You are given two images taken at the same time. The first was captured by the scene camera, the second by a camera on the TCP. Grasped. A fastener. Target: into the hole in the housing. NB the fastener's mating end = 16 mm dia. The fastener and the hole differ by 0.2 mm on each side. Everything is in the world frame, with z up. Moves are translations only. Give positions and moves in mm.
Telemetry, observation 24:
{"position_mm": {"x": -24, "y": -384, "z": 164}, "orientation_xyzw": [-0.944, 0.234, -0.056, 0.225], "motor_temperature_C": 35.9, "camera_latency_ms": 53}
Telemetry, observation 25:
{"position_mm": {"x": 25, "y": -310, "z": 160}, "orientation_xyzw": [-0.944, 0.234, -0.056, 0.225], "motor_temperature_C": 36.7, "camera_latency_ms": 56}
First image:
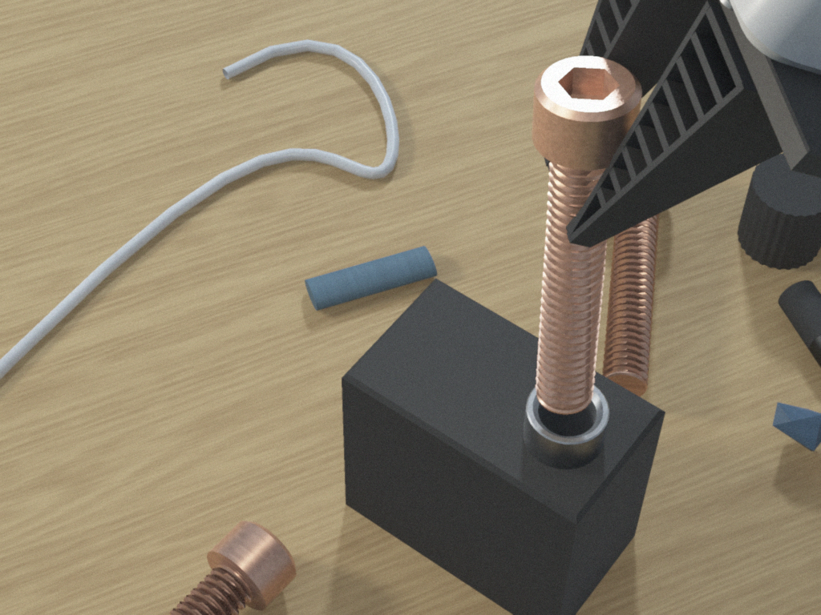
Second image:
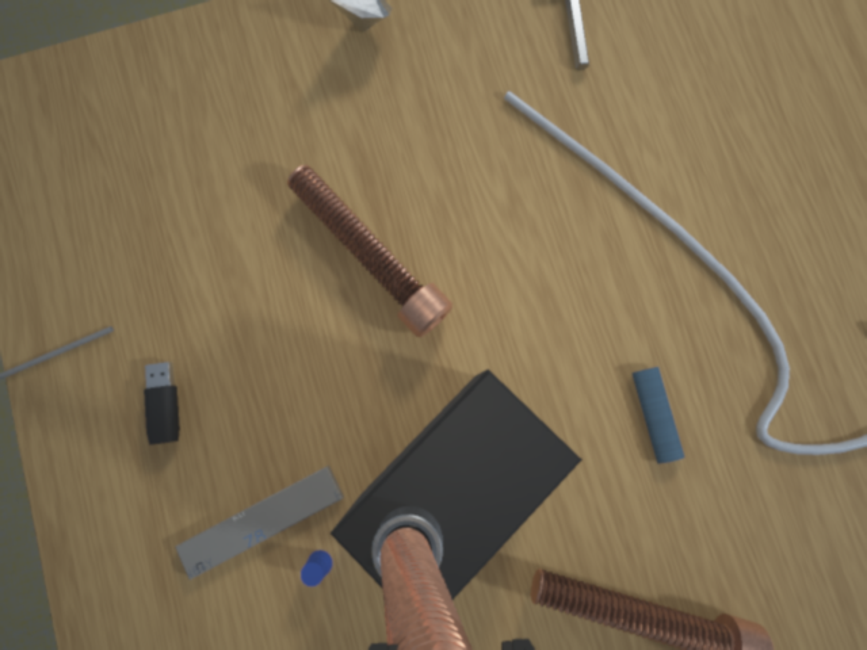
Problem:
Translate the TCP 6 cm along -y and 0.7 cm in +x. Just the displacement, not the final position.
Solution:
{"x": 7, "y": -60, "z": 0}
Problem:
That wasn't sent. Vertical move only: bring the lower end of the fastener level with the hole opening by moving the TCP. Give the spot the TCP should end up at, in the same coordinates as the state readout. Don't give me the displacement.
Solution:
{"x": 25, "y": -310, "z": 153}
